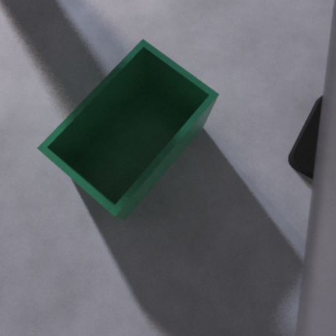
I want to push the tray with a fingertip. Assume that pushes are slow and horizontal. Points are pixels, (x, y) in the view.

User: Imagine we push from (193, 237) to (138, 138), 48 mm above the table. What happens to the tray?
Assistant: It slides along with almost no turn.

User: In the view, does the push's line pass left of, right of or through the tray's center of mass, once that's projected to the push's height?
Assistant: Through it

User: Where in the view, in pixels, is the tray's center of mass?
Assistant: (133, 138)

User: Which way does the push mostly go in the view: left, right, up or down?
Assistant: up
